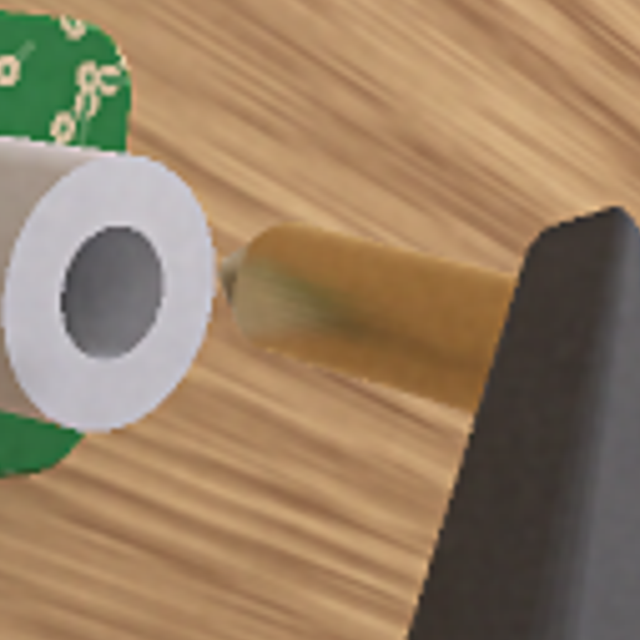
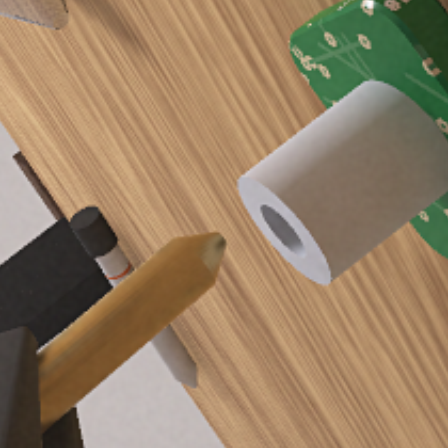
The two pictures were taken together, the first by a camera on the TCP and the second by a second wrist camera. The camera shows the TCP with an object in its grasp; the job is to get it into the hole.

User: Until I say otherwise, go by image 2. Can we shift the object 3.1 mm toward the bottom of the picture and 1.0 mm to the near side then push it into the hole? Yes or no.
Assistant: No. Swing the object's back end 2.8 deg toward the top of the picture and 2.6 deg to the far side, pivoting on its leading end. Then make that move, and guide it straight in.
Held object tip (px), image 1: (231,272)
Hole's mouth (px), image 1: (113,292)
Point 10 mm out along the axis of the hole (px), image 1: (261,322)
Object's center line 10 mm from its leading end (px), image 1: (379,313)
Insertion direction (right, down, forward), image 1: [-0.77, -0.06, 0.64]
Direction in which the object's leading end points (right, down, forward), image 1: [-0.74, -0.11, 0.67]
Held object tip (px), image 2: (221,237)
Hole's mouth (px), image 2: (282,230)
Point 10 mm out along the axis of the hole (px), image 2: (201,293)
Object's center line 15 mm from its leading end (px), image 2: (105,336)
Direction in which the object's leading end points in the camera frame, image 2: [0.77, -0.64, 0.09]
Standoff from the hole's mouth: 4.9 mm
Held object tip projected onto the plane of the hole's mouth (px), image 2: (260,207)
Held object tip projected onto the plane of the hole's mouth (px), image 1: (160,259)
